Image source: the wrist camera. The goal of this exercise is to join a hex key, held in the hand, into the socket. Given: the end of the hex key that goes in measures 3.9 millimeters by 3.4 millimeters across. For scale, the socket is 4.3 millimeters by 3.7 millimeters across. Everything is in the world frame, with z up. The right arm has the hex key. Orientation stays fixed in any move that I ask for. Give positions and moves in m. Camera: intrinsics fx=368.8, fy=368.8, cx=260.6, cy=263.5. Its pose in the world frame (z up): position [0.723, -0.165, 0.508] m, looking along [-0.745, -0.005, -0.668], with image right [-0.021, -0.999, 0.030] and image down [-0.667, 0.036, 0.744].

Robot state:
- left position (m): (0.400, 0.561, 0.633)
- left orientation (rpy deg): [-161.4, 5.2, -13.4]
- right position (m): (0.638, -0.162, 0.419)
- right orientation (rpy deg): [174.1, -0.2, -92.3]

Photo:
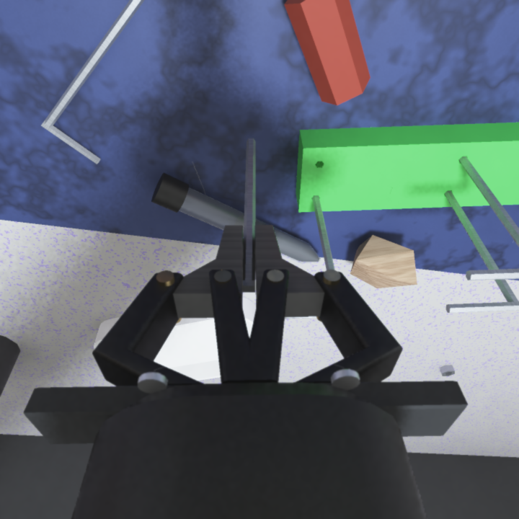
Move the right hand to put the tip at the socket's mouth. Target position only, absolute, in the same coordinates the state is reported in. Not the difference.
(0.617, -0.196, 0.407)
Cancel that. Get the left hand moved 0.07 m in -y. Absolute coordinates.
(0.400, 0.491, 0.633)
